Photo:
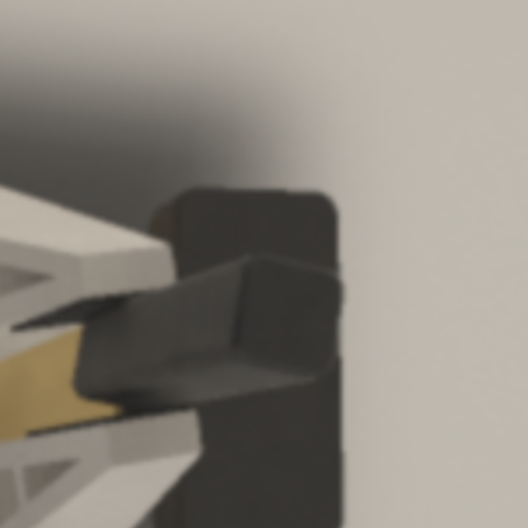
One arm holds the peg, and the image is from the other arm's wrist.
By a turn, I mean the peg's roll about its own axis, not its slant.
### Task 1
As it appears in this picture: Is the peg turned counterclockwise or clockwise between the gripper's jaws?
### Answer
clockwise
